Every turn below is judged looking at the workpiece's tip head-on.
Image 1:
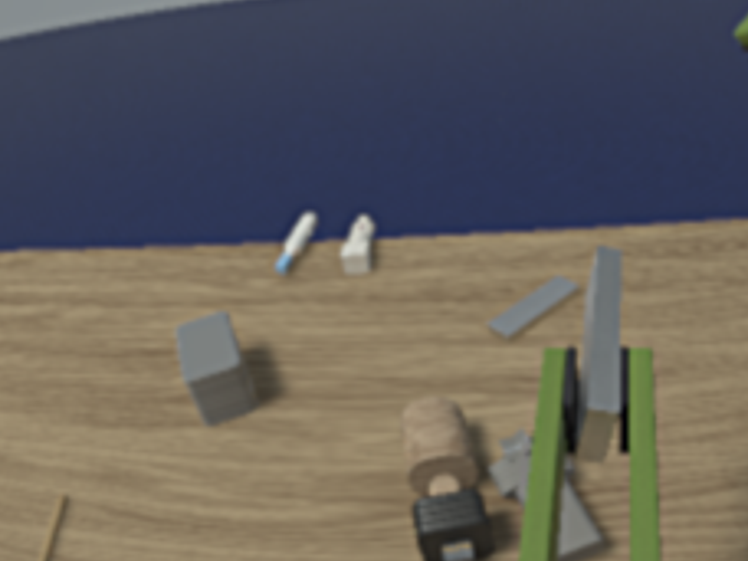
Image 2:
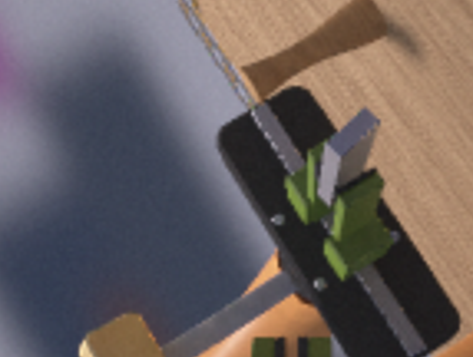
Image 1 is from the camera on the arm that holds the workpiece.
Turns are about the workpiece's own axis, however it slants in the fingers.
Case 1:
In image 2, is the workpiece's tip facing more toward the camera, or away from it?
Toward
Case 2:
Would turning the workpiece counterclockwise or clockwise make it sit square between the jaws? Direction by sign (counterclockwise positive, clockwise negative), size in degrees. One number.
-12
